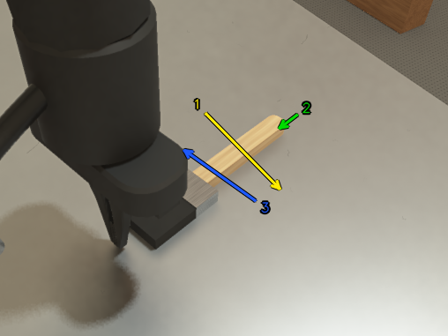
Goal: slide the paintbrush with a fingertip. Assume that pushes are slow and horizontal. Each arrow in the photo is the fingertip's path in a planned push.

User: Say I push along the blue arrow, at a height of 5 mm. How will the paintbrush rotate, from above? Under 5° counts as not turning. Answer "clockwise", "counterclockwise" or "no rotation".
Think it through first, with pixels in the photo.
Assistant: The push goes from (255, 200) to (184, 150).
In the photo, it goes mostly left.
The center of mass is at (200, 181).
The push's line passes above the center of mass.
Pushing left, above the center of mass, turns it counterclockwise.
Answer: counterclockwise
